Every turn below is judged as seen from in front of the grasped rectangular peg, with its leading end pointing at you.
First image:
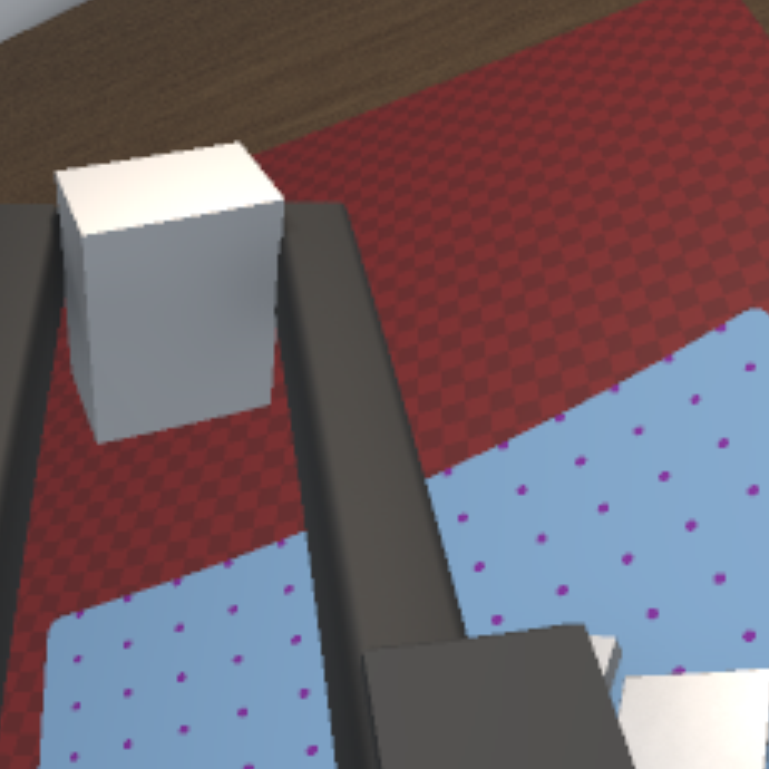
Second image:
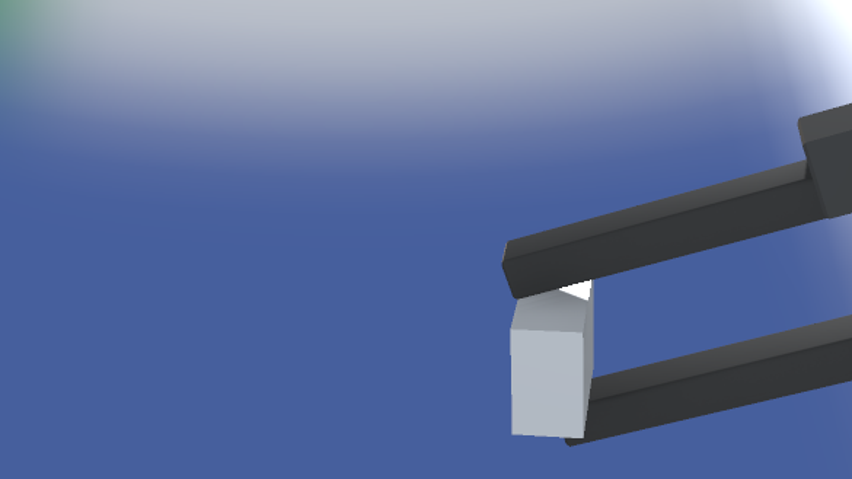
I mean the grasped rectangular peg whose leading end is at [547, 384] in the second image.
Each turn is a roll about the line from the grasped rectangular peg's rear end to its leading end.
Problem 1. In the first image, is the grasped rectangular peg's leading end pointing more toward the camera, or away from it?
away
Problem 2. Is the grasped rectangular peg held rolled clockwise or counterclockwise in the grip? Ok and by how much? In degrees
clockwise, 18°
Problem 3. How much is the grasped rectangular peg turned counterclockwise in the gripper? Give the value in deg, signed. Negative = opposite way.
-18
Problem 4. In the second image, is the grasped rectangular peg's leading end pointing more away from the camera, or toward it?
toward
